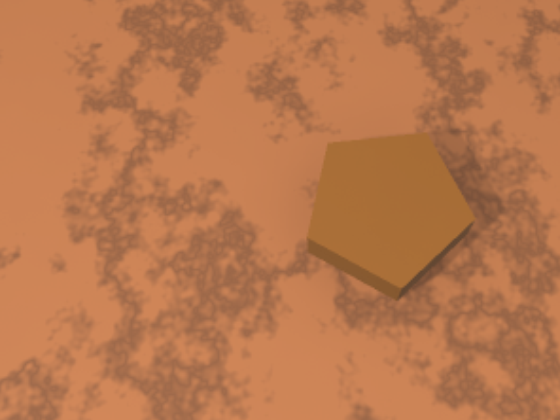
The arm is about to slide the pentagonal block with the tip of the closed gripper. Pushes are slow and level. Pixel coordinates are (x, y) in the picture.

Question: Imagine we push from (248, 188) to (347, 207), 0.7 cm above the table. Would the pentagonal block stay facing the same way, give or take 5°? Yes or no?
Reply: Yes
